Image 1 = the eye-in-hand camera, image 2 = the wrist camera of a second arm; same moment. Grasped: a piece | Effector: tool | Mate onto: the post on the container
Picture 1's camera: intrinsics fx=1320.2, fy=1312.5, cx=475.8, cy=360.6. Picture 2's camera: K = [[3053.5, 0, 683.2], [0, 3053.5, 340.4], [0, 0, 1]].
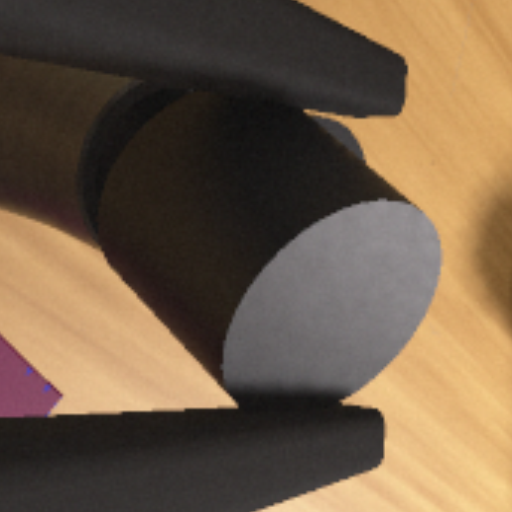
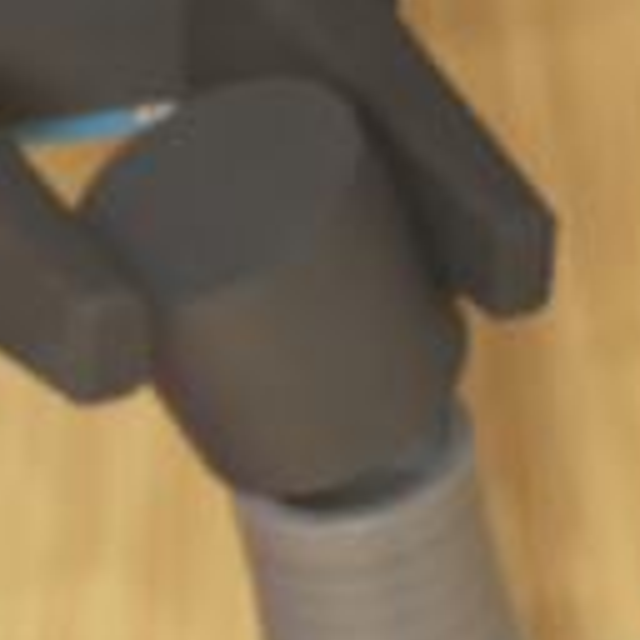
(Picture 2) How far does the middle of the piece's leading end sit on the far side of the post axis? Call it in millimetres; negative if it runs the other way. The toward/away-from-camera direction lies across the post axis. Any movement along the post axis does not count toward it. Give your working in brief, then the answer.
Picture 2: leading end at [330, 381], post at [347, 444]
Picture 1: leading end at [208, 190], post at [168, 171]
Let g be the gap along the axis, d the offset away from picture 2's camera, and s the offset to the right in picture 2
s ≈ -0.2 mm
In picture 2 it looks 6.5 mm out along the axis: 0.8 g + 0.59 d = 6.5
In picture 1 it looks 5.3 mm out along the axis: 0.64 g - 0.76 d + 0.1 s = 5.3
Solving: g = 8.2 mm, d = -0.1 mm
Answer: -0.1
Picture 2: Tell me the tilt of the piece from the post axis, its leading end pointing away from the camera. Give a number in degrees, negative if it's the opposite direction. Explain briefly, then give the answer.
If it were straight, the piece would be seen about 55° from end-on
It's seen about 51° from end-on
Its back end leans 55 - 51 = 4° toward the camera, so its leading end points away from the camera
Answer: 4
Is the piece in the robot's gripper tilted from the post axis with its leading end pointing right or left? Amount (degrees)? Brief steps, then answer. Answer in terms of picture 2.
Leading end at [330, 381]
20 mm back along its center line: [243, 242]
If it were straight, that would be at [292, 215]
The difference has a component of 53.7 px left
At about 10.54 px/mm, that's 53.7 / 10.54 = 5.1 mm
Its back end leans asin(5.1 / 20) = 15° that way, so its leading end points right
Answer: right, 15°
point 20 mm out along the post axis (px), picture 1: [271, 215]
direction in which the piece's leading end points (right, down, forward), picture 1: [-0.64, -0.58, 0.50]
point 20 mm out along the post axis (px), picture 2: [311, 283]
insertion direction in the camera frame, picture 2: [0.11, 0.80, 0.58]
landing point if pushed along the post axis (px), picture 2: [345, 445]
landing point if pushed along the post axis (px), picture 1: [167, 173]
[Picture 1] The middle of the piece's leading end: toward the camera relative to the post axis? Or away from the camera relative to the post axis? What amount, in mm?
away, 0.1 mm
